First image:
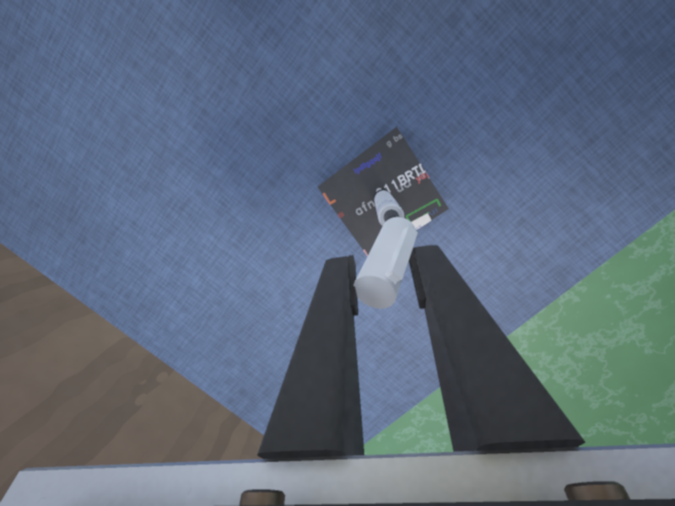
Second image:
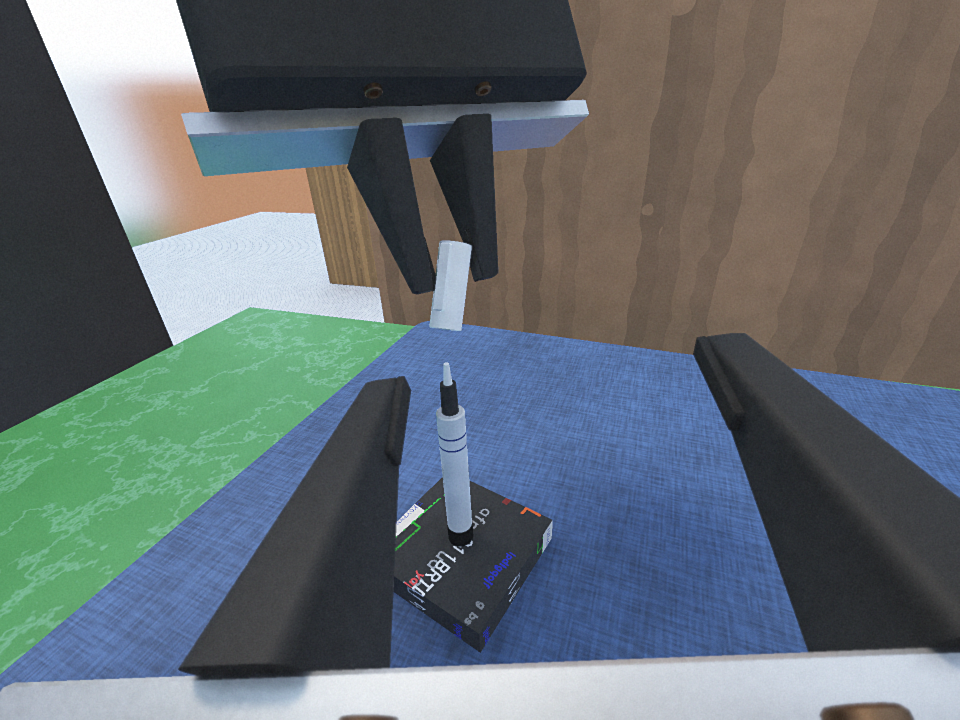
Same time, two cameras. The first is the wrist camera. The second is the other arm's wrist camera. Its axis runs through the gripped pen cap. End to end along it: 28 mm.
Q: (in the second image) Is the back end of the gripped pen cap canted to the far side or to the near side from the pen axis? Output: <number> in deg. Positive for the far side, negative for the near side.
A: +24
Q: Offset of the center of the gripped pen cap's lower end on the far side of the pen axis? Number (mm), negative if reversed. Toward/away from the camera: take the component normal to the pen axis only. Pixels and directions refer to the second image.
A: -1.4
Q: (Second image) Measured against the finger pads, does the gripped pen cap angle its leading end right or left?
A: left
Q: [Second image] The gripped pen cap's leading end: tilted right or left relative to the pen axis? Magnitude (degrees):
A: 12° left
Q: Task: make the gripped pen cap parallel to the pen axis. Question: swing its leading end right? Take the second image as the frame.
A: yes
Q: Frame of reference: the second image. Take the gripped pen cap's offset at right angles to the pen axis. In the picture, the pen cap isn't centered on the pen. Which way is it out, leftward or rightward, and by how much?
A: Rightward, 0.7 mm
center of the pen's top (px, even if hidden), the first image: (395, 227)
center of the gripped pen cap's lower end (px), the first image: (399, 231)
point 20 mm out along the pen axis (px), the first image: (402, 241)
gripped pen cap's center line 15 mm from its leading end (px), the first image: (387, 260)
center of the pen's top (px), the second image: (446, 363)
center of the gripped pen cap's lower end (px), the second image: (445, 329)
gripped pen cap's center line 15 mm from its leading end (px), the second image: (450, 284)
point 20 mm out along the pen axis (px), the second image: (441, 311)
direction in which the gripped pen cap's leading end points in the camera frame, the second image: [-0.13, 0.99, 0.08]
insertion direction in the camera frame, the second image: [0.04, 0.87, 0.49]
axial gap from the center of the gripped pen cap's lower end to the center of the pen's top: 14.1 mm
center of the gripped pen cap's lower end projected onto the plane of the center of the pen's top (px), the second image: (448, 365)
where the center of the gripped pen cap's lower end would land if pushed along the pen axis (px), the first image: (395, 222)
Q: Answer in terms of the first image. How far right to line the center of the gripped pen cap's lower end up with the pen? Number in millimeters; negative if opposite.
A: +0.3
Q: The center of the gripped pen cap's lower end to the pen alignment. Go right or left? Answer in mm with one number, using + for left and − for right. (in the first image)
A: -0.3
